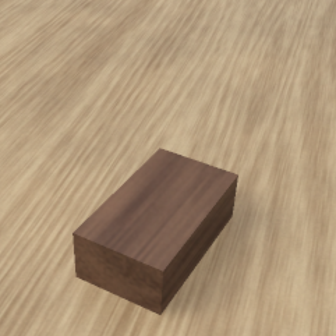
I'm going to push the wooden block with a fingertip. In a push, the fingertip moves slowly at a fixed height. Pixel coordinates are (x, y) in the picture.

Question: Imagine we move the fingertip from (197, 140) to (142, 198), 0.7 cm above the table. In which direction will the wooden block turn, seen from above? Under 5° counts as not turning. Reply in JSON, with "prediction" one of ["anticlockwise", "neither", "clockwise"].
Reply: {"prediction": "anticlockwise"}
